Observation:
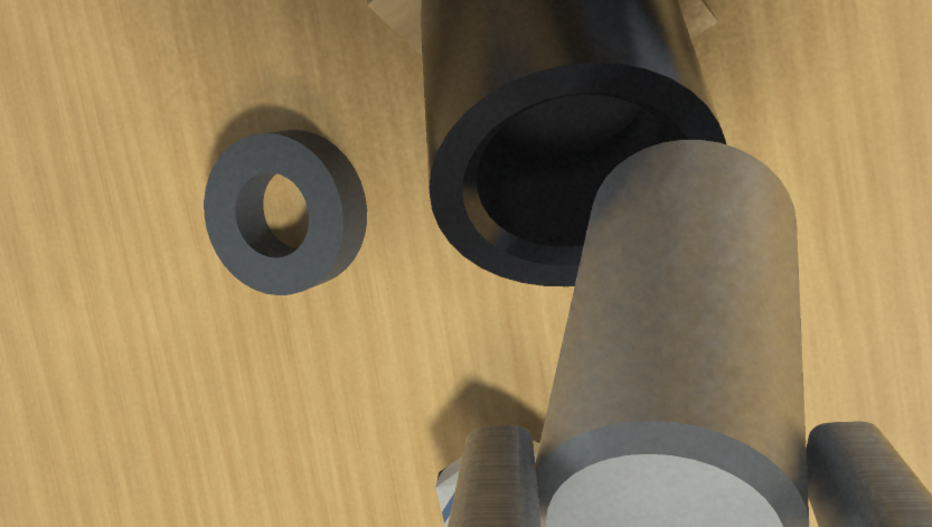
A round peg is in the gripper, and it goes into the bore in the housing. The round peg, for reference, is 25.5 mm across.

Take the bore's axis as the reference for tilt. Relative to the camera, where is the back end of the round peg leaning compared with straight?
Toward the camera
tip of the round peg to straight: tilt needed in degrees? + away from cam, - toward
-13°
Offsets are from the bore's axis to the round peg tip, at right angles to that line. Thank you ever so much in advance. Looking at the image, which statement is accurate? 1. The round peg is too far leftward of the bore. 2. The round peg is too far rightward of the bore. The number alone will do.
2
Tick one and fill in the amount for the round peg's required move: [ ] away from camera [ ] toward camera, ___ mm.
Away from camera, 1.3 mm
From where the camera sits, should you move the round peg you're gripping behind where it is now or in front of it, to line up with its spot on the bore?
Behind
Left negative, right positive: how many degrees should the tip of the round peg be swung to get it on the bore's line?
-12°
